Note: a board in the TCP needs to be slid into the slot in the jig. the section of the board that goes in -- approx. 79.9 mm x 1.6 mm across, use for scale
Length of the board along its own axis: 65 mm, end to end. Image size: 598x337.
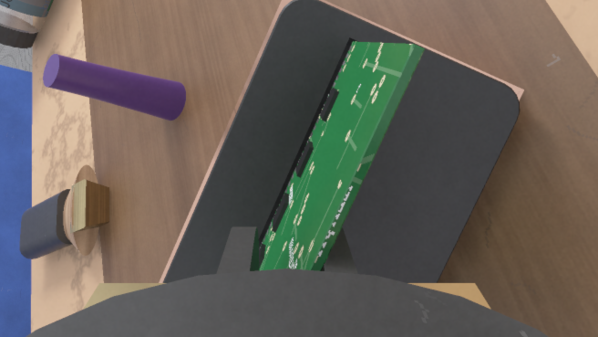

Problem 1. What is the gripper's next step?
It's lined up and straight, so slide it straight in.
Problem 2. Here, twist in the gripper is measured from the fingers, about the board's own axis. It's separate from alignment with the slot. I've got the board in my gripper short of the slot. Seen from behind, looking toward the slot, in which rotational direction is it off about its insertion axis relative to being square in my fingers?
Clockwise
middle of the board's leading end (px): (292, 182)
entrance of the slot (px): (291, 179)
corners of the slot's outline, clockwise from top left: (348, 40), (357, 44), (236, 312), (227, 308)
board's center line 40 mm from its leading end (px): (292, 243)
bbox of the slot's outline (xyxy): [227, 40, 357, 312]
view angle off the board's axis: 16°
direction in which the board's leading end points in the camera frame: [0.01, -0.10, 1.00]
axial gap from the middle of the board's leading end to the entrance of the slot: 2 mm
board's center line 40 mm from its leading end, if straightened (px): (293, 243)
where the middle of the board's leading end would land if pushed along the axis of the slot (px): (292, 180)
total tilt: 0°
